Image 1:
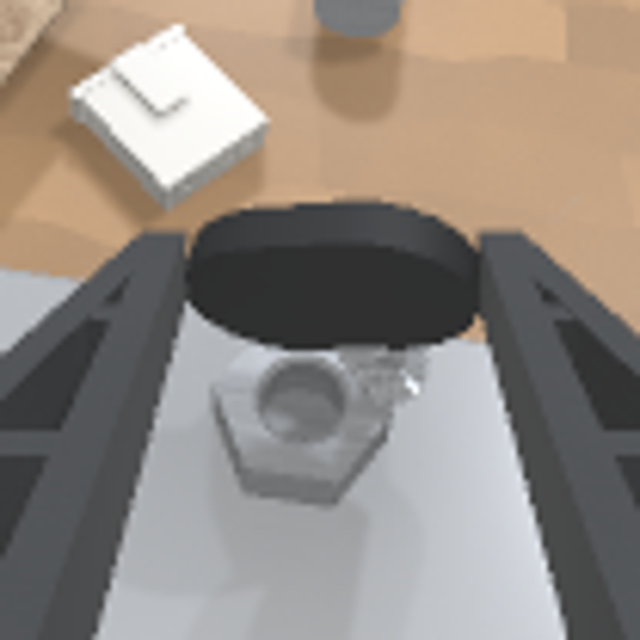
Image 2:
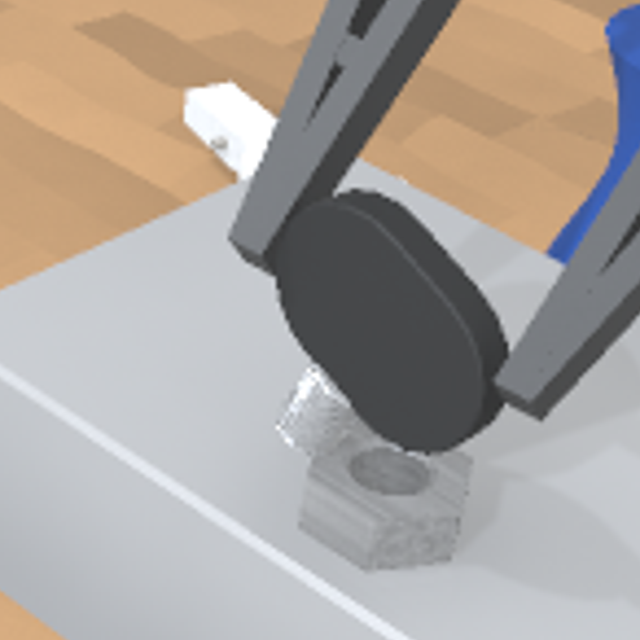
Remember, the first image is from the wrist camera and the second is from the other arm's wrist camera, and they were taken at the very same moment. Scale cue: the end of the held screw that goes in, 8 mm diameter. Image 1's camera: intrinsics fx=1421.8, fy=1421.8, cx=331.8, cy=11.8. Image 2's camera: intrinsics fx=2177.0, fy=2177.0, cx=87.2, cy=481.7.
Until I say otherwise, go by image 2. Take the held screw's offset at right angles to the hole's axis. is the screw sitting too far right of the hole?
no
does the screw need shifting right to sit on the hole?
yes
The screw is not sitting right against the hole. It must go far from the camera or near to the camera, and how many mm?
Near to the camera, by 2 mm.
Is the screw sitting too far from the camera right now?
Yes
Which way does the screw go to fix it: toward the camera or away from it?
Toward the camera, 2 mm.
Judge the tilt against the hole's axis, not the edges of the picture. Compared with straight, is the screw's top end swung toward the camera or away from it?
The top end is swung toward the camera.
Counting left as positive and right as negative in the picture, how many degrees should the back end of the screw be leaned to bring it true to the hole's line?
19.6°
